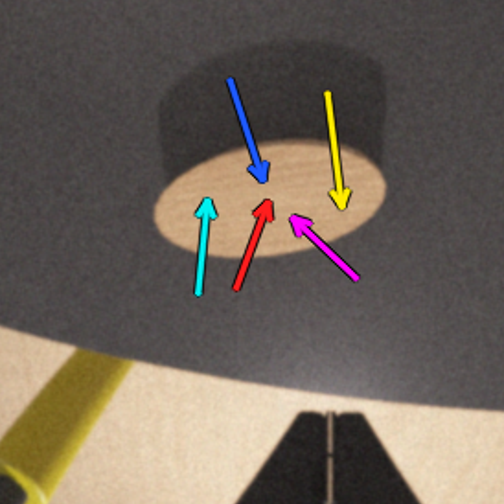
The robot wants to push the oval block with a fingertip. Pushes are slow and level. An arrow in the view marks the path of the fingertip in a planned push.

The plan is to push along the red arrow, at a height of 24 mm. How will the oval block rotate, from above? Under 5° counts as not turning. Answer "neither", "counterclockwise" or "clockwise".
neither
